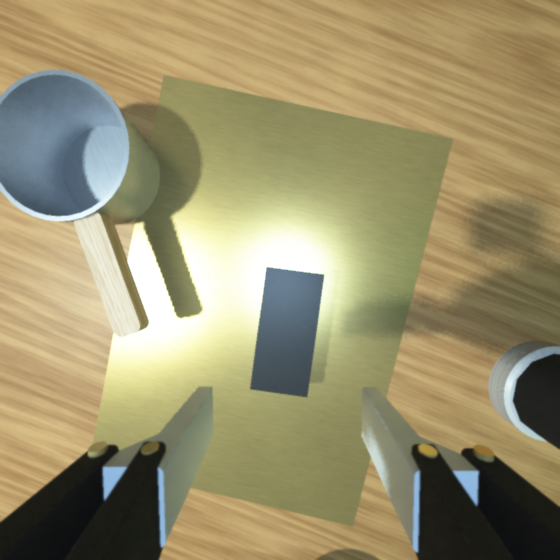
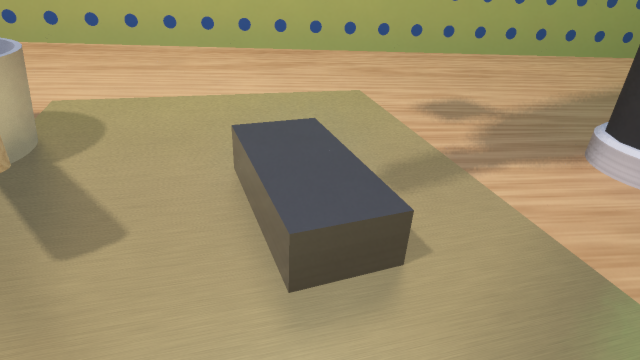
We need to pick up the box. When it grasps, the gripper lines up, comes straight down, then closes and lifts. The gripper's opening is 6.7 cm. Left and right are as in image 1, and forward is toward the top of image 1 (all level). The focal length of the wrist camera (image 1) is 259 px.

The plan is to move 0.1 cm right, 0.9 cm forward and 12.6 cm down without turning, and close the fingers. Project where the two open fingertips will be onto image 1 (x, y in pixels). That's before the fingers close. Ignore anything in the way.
(251, 326) and (323, 326)

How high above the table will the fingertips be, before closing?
1.5 cm

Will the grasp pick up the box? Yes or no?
Yes

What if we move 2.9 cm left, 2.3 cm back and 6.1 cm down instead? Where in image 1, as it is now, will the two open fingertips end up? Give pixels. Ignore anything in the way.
(197, 393) and (293, 394)

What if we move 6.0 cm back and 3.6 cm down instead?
(231, 473) and (342, 474)

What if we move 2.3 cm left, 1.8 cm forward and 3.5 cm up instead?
(108, 418) and (320, 419)

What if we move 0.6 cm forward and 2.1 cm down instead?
(224, 378) and (350, 378)

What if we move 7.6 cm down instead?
(241, 354) and (331, 354)

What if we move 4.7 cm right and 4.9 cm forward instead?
(317, 305) and (472, 304)

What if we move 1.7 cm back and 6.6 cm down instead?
(239, 382) and (334, 383)

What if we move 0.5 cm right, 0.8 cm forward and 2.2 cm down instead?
(233, 373) and (359, 373)
